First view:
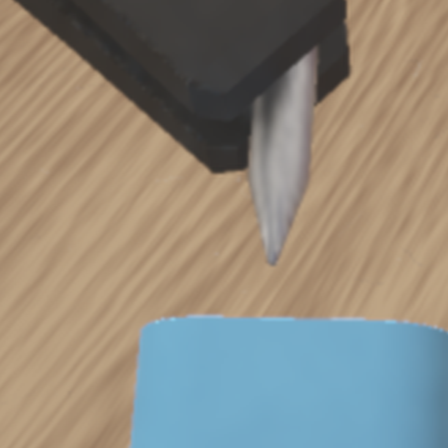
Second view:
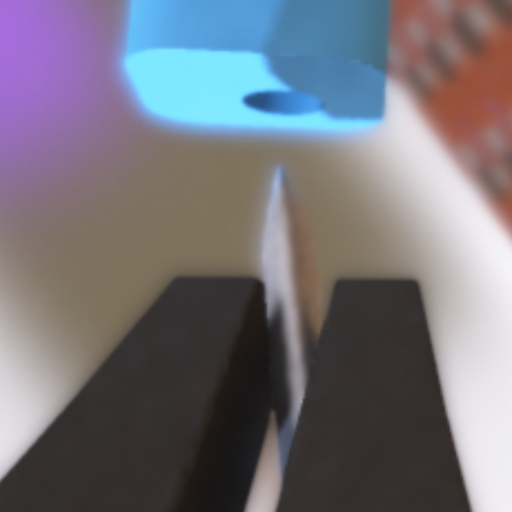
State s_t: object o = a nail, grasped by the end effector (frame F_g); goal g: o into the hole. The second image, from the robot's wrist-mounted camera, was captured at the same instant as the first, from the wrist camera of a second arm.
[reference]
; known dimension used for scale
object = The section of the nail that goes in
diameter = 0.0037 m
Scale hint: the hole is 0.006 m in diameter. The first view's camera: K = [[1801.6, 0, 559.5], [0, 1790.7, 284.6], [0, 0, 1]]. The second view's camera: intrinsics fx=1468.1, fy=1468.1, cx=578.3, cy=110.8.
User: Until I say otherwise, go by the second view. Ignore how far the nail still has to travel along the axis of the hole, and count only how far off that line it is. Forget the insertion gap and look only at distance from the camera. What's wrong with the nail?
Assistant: Too close to the camera.
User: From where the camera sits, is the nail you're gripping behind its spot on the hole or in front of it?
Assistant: In front
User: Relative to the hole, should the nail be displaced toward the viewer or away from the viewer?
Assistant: Away from the viewer
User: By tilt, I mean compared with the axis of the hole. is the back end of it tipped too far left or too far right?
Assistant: right
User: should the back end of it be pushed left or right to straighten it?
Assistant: left
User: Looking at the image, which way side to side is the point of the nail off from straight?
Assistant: Left
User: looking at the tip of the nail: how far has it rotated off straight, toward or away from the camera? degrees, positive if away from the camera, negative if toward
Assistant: +2°
